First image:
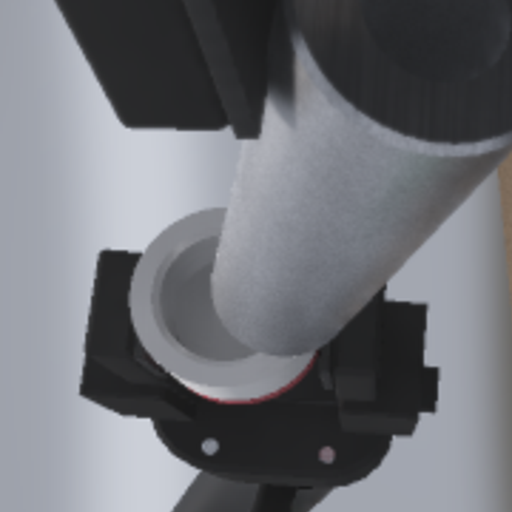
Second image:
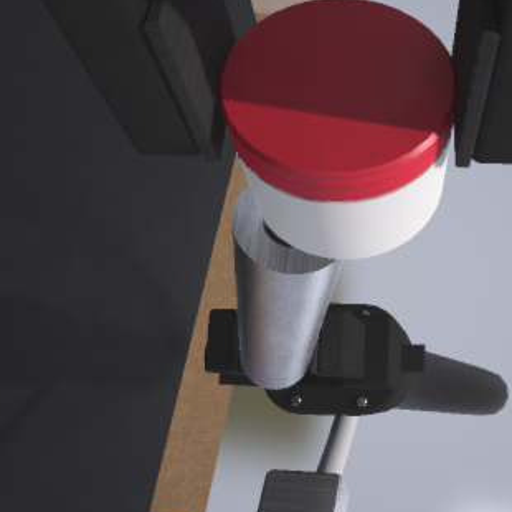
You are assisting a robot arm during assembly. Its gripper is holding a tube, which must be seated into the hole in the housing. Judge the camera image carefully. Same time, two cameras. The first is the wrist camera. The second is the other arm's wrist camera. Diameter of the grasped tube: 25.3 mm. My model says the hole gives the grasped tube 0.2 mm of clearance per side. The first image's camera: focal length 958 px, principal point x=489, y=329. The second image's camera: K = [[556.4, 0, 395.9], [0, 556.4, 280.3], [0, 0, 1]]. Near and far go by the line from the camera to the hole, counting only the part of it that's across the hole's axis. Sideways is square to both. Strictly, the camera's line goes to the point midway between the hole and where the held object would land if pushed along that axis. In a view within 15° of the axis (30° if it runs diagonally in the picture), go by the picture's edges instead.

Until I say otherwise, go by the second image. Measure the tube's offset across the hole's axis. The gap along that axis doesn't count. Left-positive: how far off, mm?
12.4 mm
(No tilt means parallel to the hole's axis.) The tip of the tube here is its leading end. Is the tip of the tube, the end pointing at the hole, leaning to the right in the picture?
Yes
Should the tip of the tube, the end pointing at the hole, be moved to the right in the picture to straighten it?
No
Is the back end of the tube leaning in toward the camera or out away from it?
away
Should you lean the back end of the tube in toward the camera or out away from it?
toward
